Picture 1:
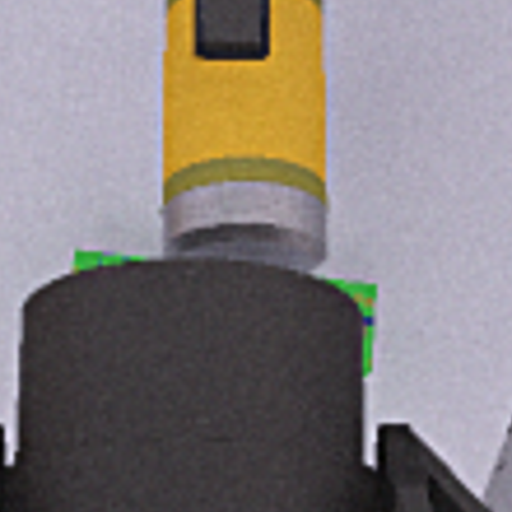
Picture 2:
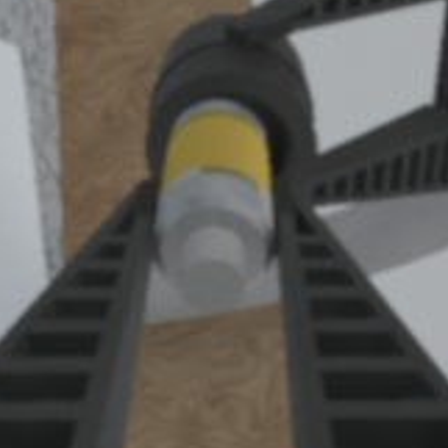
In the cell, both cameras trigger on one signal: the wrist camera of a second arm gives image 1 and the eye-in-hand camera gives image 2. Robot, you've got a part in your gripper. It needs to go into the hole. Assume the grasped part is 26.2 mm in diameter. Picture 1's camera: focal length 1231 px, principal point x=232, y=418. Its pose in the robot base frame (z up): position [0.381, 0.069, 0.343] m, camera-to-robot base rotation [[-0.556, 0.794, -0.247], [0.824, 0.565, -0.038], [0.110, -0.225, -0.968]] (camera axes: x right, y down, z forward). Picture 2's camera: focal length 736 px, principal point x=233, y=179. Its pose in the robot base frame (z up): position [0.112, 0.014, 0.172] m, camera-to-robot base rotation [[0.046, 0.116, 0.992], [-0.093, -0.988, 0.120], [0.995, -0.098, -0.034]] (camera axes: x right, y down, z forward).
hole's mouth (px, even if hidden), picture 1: x=192, y=318
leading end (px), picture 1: x=244, y=267
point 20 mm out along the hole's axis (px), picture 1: x=193, y=196
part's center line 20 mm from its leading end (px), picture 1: x=244, y=150
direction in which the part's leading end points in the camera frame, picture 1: [0.00, 0.97, -0.24]
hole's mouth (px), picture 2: x=231, y=153
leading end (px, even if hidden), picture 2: x=218, y=142
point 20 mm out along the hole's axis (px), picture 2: x=231, y=184
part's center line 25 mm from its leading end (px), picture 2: x=216, y=183
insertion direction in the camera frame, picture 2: [0.00, -0.46, 0.89]
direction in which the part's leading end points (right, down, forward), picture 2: [0.00, -0.46, 0.89]
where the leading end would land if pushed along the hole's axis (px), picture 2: x=218, y=128
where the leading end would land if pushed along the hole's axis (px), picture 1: x=244, y=326
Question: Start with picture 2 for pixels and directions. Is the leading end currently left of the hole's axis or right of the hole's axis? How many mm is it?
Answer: 3.9 mm left
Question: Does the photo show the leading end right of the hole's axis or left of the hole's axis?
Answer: left
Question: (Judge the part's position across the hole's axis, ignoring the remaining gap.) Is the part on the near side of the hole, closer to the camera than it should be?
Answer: Yes
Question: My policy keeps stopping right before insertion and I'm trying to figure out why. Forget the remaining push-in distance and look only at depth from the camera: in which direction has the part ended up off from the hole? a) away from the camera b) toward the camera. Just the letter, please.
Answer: b
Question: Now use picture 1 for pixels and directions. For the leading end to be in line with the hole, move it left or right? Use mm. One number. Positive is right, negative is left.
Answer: -8.0
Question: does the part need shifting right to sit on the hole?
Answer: no
